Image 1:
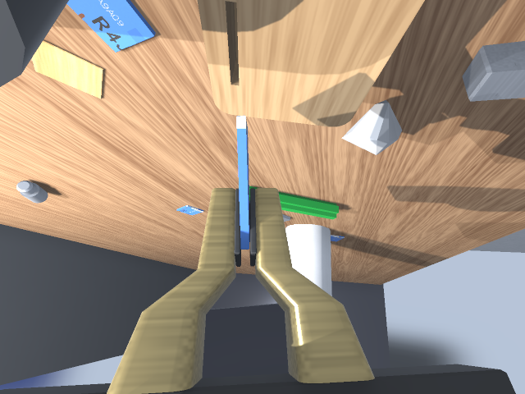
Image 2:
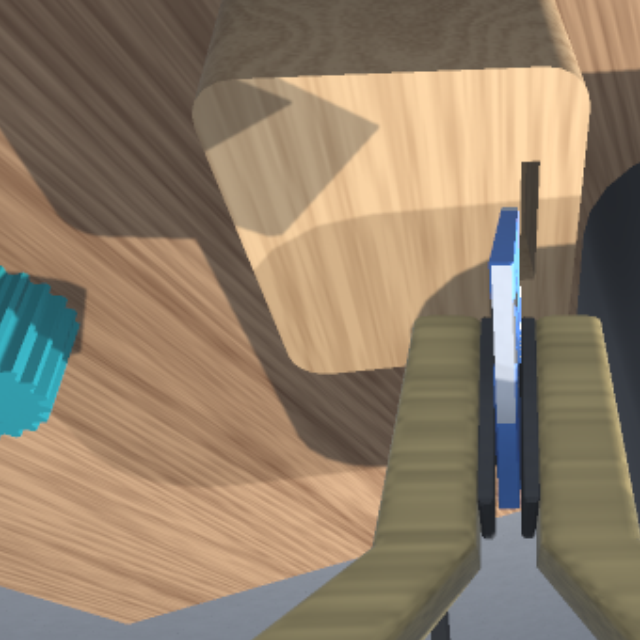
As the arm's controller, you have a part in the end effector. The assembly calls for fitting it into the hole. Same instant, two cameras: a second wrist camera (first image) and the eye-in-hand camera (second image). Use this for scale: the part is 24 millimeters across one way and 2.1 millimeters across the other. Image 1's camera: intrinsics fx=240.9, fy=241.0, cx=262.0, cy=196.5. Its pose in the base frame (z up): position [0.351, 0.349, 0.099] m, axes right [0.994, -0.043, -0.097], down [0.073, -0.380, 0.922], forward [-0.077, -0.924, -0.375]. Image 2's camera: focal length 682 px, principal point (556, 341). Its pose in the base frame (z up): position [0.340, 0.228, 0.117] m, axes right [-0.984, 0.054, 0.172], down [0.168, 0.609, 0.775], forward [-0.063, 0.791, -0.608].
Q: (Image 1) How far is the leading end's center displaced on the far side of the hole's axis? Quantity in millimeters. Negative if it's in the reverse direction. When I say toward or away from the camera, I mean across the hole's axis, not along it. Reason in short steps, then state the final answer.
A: Image 1: leading end at (243, 122), hole at (233, 50)
Image 2: leading end at (512, 297), hole at (528, 225)
Let g be the gap along the axis, d the offset away from image 1's camera, and s the offset to the right in image 1
s ≈ 6.1 mm
In image 1 it looks 15.6 mm out along the axis: 0.62 g + 0.78 d - 0.05 s = 15.6
In image 2 it looks 8.8 mm out along the axis: 0.68 g - 0.69 d - 0.25 s = 8.8
Solving: g = 19.9 mm, d = 4.6 mm
Answer: 4.6
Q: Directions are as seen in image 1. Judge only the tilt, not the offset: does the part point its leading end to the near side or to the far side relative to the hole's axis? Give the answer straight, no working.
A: near side
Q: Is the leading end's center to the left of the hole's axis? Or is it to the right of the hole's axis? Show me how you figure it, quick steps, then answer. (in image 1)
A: Leading end at (243, 122), hole at (233, 50)
Gap along the axis ≈ 19.9 mm
Pushed straight in, it lands at (251, 69)
Its miss has a component of 21.2 px right
Scale that way ≈ 3.47 px/mm
Offset = 21.2 / 3.47 = 6.1 mm
Answer: right
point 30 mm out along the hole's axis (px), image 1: (215, 138)
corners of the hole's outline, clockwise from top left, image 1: (225, 0), (236, 2), (239, 85), (230, 84)
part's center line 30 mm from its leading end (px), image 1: (246, 227)
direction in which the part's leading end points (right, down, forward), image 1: [-0.02, -0.98, -0.18]
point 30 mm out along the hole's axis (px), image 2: (561, 378)
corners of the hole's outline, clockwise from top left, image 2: (521, 162), (539, 160), (534, 279), (519, 280)
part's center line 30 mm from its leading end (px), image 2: (506, 385)
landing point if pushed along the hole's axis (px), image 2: (495, 201)
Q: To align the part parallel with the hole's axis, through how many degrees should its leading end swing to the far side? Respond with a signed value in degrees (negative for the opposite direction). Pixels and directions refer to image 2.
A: -33
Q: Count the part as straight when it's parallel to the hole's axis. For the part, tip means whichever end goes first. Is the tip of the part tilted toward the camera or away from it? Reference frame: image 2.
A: away
